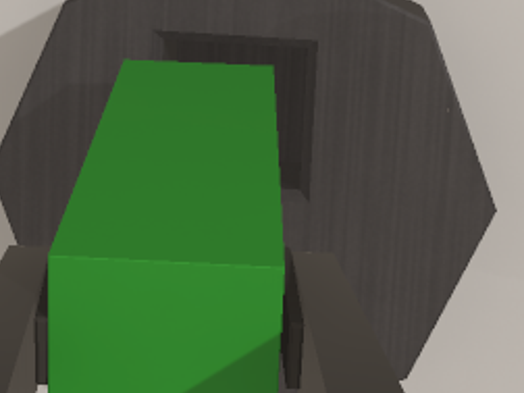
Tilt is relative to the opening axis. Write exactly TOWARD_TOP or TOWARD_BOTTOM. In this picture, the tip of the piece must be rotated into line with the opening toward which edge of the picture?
TOWARD_BOTTOM
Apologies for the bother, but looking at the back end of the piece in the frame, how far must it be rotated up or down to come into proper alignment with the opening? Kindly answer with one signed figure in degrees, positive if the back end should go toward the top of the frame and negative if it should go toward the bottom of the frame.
+6.6°
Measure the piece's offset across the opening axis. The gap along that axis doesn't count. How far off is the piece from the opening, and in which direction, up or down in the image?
1 mm down
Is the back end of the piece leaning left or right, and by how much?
Right, 4.6°
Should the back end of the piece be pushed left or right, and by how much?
Left, 4.6°
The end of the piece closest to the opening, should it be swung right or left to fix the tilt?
It should be swung right.
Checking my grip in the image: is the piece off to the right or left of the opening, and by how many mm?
Left, 5 mm
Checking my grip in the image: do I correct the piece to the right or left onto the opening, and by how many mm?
Right, 5 mm
